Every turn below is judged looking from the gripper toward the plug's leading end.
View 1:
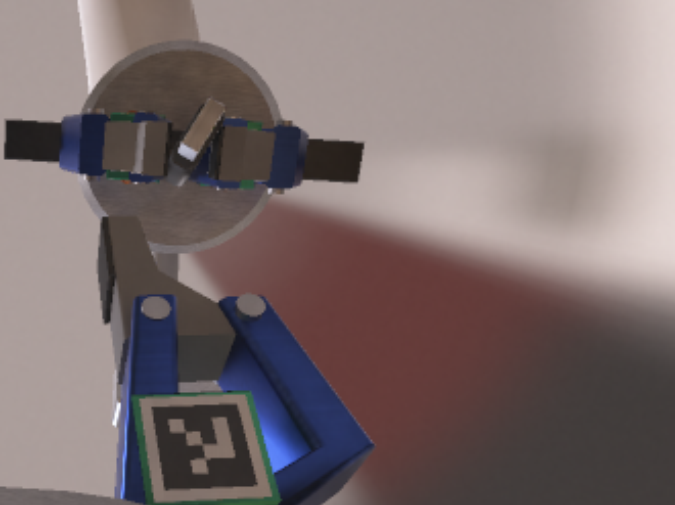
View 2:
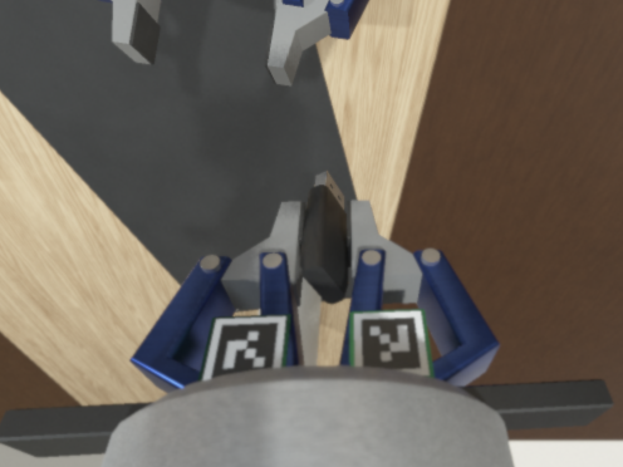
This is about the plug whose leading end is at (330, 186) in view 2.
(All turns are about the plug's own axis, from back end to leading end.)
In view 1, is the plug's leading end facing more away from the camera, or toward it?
toward

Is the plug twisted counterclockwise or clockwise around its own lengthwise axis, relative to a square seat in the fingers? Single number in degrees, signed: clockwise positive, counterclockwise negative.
-27
